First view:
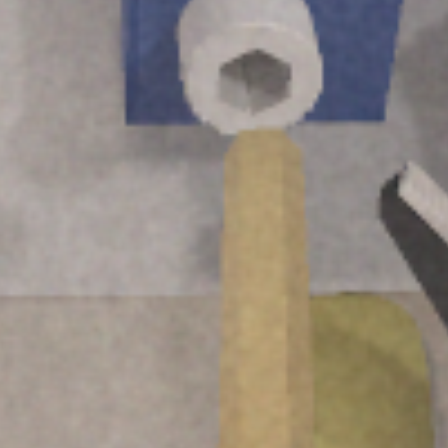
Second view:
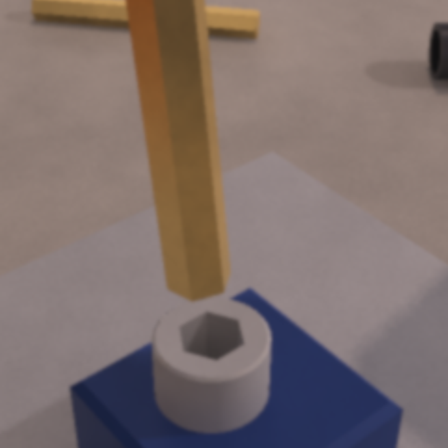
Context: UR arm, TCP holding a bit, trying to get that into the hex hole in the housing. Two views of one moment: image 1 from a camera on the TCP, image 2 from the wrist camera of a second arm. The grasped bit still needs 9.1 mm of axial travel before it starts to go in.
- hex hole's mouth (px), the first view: [254, 82]
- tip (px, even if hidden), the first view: [262, 151]
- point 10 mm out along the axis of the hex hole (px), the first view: [265, 144]
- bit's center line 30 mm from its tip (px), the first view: [266, 391]
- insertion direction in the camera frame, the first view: [0.01, -0.64, 0.77]
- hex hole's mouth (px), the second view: [211, 335]
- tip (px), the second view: [199, 283]
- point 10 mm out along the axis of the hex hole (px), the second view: [211, 272]
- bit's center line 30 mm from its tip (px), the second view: [170, 39]
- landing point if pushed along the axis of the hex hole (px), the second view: [200, 341]
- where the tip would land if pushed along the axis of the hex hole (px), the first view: [252, 95]
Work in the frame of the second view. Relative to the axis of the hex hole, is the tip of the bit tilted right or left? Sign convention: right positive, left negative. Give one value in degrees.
5
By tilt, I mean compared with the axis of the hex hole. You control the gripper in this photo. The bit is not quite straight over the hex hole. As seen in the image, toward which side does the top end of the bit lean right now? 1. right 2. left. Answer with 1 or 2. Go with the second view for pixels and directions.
2
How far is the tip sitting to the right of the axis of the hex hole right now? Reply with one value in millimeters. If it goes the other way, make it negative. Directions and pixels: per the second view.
-1.3
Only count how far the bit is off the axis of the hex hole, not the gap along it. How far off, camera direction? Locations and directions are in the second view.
1.0 mm too close to the camera.
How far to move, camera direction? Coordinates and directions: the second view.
1.0 mm away from the camera.
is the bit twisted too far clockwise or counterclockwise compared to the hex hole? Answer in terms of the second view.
clockwise
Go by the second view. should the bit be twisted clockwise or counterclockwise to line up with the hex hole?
counterclockwise
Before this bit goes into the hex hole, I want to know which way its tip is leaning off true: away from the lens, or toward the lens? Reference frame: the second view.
Toward the lens
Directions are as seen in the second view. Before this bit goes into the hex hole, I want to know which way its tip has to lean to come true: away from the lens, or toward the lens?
Away from the lens
